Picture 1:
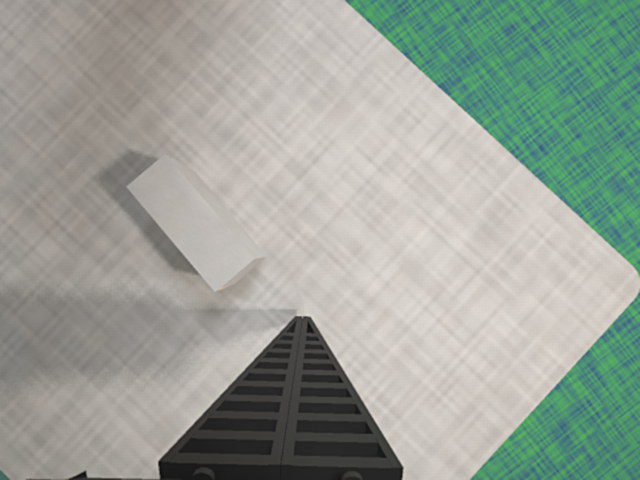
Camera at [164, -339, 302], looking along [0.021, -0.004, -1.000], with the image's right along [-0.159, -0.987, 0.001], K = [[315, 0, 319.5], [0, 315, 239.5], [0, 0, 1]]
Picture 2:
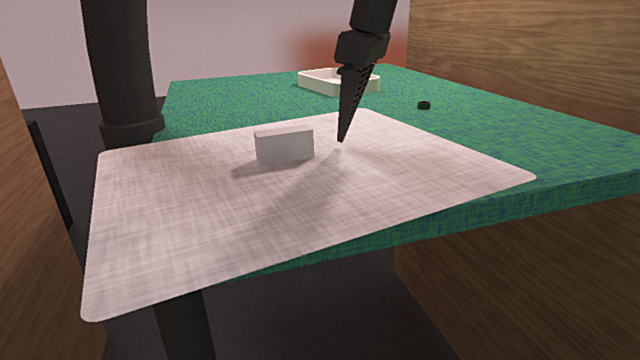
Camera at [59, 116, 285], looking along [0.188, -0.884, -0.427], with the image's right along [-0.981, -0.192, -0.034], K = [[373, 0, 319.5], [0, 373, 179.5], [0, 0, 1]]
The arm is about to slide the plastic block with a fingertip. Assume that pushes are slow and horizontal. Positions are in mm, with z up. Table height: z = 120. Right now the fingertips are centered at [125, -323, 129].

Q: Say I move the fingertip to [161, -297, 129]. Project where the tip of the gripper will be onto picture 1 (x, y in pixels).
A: [245, 263]

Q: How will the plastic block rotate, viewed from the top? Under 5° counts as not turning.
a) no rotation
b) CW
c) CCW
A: a

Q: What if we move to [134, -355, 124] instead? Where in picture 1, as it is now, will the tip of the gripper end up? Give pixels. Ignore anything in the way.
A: [356, 295]
